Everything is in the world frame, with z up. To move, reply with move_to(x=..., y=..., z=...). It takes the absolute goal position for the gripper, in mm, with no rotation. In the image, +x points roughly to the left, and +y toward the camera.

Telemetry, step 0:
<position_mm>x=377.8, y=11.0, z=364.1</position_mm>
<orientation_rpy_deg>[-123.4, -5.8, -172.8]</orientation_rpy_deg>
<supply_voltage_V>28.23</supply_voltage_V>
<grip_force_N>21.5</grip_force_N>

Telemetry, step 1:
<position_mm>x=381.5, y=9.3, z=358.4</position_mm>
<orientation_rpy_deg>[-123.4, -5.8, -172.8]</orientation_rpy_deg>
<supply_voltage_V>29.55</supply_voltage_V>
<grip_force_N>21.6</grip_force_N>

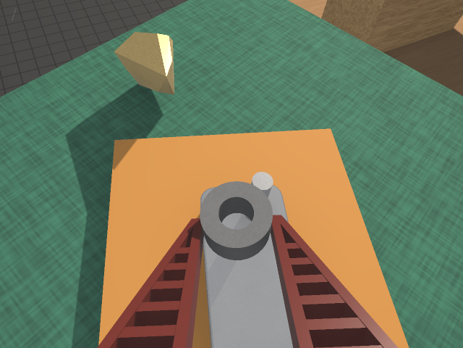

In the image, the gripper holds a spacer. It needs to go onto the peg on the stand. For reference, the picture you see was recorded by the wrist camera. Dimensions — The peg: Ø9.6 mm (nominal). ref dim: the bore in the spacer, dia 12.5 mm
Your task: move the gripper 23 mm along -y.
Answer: move_to(x=381.5, y=-13.7, z=358.4)

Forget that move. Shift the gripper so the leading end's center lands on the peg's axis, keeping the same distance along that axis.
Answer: move_to(x=371.3, y=-18.5, z=358.4)

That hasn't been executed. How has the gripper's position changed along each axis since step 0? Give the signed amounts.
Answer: x=3.7, y=-1.7, z=-5.7
